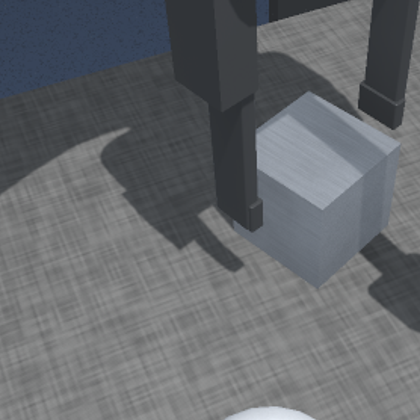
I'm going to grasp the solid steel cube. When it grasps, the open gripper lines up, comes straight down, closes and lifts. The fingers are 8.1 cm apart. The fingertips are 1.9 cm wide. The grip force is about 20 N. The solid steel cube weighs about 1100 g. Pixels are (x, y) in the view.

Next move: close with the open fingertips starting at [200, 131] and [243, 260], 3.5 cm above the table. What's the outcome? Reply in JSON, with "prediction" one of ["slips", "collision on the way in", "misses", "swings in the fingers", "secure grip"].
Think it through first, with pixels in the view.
Way in: clear.
The fingers overlap it by 1.8 cm from their tips.
They meet a corner or a slope.
That's too steep for friction to hold.
Answer: {"prediction": "slips"}
